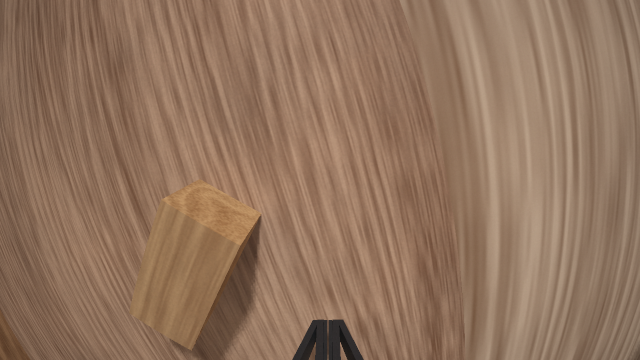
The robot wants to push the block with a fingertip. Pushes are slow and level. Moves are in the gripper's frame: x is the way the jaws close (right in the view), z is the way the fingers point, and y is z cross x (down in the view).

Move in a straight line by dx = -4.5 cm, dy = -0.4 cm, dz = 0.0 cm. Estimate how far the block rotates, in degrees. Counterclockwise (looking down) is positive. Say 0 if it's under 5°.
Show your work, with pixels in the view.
The push goes from (328, 326) to (188, 307).
In the view, it goes mostly left.
The center of mass is at (192, 265). Projected to the push's height, it's at (196, 260).
The push's line passes below the center of mass.
Pushing left, below the center of mass, turns it clockwise.
Answer: -33

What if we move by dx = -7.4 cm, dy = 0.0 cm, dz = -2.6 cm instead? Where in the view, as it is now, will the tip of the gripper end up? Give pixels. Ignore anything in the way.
(82, 347)

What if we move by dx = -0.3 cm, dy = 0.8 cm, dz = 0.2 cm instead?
(318, 339)

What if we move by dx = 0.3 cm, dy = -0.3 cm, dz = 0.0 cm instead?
(338, 318)

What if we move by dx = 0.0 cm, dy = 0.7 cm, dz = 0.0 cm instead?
(328, 341)
